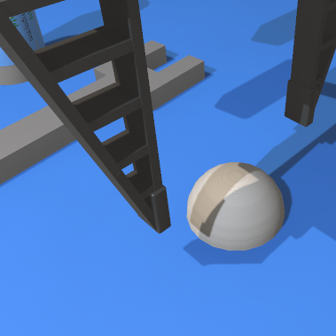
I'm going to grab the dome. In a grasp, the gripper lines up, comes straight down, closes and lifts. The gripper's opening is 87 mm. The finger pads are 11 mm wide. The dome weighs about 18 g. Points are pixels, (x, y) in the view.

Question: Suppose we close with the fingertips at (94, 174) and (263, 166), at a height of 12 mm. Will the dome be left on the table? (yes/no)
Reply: yes
